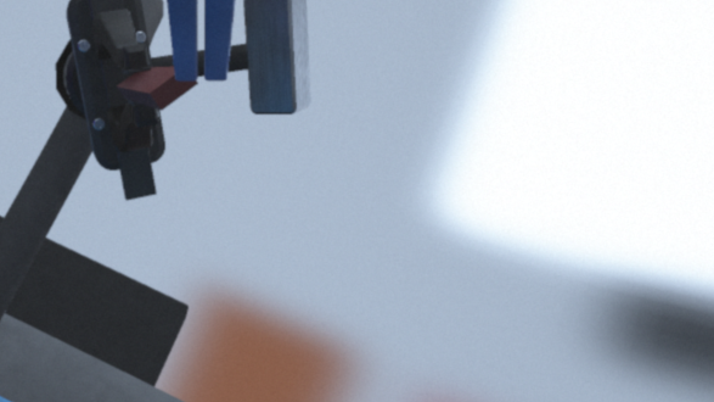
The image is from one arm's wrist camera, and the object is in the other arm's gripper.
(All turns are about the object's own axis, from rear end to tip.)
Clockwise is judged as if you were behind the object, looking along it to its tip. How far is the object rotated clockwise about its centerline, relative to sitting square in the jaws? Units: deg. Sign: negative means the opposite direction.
26
